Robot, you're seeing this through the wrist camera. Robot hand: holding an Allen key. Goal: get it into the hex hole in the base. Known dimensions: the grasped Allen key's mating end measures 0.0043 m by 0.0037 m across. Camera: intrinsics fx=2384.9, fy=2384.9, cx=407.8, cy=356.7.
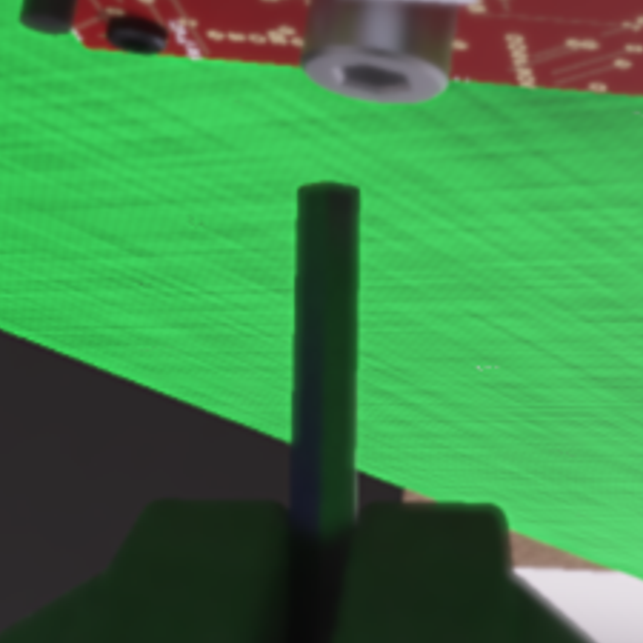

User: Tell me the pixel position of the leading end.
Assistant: (329, 190)
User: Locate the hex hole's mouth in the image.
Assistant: (372, 79)
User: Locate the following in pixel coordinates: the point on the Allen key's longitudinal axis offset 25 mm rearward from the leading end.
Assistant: (320, 610)
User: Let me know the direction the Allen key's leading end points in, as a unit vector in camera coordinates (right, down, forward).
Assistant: [0.01, -0.97, 0.24]
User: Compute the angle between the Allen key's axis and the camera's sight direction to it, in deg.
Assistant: 72 degrees
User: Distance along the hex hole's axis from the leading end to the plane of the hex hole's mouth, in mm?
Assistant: 7.9 mm
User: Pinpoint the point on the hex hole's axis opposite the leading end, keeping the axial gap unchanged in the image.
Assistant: (353, 202)
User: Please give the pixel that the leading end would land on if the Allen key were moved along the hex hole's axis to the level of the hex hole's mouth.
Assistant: (348, 66)
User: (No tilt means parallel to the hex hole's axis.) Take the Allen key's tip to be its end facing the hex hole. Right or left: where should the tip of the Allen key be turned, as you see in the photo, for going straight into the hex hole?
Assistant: right
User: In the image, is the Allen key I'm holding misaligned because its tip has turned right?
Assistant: No
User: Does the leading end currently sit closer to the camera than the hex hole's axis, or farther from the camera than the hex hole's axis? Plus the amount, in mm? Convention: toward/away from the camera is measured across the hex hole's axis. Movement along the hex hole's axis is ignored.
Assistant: closer, 1.7 mm
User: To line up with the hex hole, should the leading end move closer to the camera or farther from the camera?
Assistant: farther
